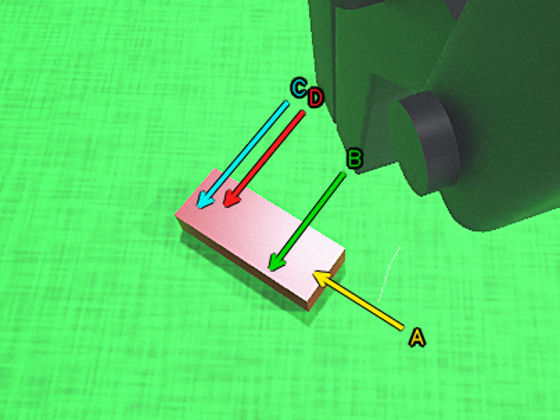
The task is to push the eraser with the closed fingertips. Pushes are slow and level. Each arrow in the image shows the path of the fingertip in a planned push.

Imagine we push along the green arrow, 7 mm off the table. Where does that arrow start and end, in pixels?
From (343, 174) to (271, 267)

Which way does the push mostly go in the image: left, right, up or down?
down

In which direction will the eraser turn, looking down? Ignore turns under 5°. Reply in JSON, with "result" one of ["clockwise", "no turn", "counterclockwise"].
{"result": "clockwise"}
